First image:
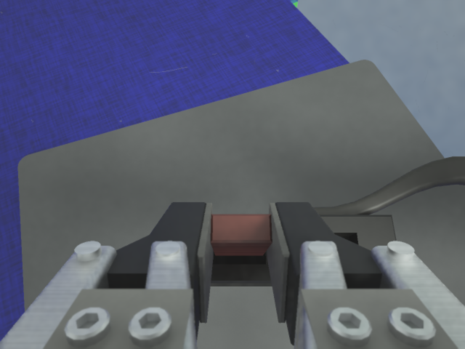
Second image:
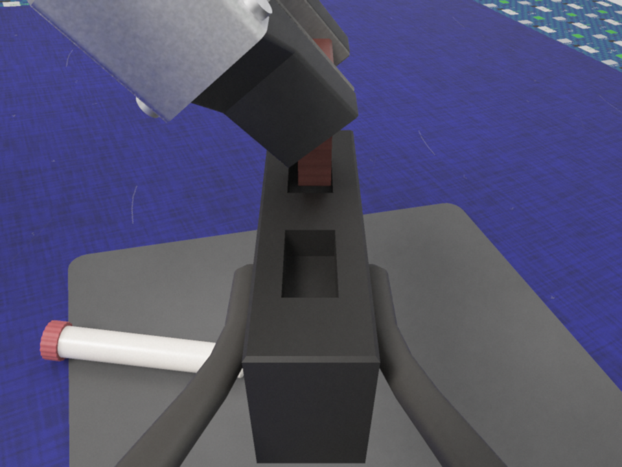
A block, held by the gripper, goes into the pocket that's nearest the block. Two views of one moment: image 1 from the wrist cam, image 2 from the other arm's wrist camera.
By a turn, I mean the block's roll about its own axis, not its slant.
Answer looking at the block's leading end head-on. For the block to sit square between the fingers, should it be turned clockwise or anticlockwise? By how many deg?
0 degrees
